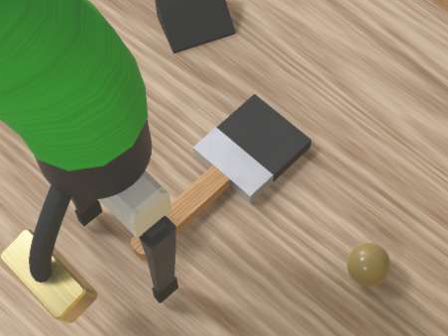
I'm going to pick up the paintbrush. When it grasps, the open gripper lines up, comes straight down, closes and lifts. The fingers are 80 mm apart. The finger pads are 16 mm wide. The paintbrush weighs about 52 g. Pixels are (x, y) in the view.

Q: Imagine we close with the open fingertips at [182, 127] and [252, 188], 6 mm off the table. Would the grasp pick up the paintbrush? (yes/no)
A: no
